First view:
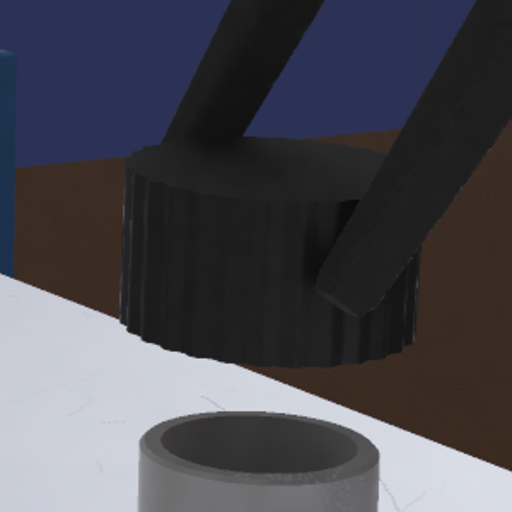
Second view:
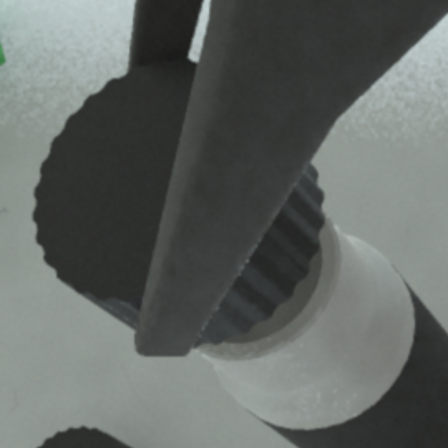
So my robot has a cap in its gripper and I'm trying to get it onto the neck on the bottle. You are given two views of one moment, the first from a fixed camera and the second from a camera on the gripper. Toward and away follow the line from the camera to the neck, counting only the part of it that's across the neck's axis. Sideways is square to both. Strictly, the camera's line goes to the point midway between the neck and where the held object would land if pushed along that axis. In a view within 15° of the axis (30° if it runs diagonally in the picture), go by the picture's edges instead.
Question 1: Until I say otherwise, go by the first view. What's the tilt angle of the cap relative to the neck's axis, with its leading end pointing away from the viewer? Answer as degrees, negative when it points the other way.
2

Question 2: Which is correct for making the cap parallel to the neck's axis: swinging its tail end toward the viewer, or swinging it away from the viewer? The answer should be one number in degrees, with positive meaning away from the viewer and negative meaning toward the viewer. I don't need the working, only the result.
2

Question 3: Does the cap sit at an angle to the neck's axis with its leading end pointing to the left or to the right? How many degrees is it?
Left, 1°
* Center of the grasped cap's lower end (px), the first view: x=266, y=323
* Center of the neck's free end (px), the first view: x=258, y=443
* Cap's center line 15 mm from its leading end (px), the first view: x=273, y=172
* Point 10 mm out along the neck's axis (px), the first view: x=262, y=343
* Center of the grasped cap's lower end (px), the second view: x=207, y=232
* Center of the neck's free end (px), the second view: x=247, y=271
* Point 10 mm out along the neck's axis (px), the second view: x=212, y=238
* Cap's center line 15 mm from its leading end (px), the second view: x=145, y=178
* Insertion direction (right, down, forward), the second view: [0.58, 0.35, 0.74]
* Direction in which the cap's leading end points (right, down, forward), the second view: [0.58, 0.31, 0.75]
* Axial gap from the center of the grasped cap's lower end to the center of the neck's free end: 12.0 mm
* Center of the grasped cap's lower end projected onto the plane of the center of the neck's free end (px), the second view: x=249, y=273
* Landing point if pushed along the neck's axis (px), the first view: x=262, y=444

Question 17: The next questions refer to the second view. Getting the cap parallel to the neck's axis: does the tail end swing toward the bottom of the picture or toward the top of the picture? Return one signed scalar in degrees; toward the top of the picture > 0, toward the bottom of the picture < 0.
1

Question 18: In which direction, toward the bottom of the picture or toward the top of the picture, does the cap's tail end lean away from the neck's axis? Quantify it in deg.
Down, 1°
